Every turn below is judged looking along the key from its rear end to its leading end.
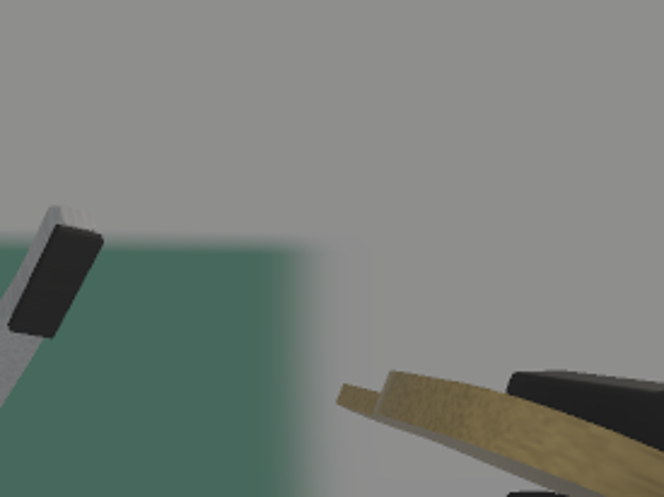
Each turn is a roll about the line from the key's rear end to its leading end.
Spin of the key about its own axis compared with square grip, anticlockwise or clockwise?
Clockwise
